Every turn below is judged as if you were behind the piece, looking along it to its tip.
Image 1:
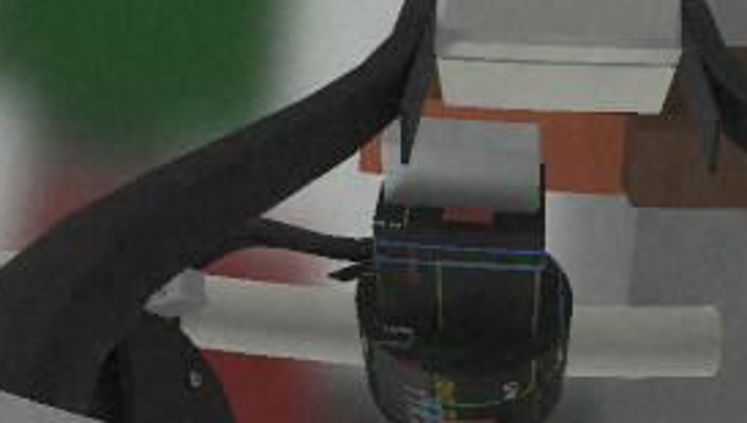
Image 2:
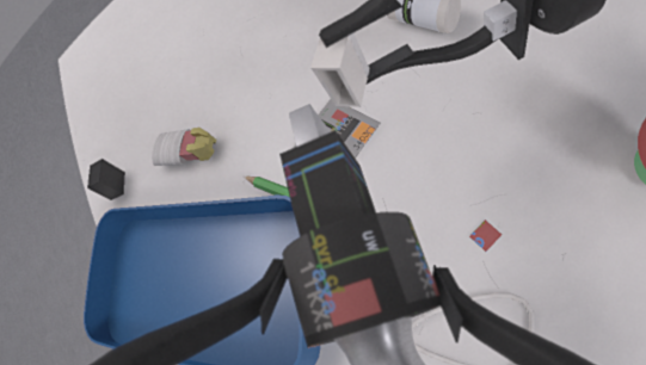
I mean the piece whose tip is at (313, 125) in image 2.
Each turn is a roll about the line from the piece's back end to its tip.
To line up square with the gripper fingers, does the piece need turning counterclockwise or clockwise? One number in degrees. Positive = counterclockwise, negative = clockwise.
-18
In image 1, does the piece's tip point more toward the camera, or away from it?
Toward
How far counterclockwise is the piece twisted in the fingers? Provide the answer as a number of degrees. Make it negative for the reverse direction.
18
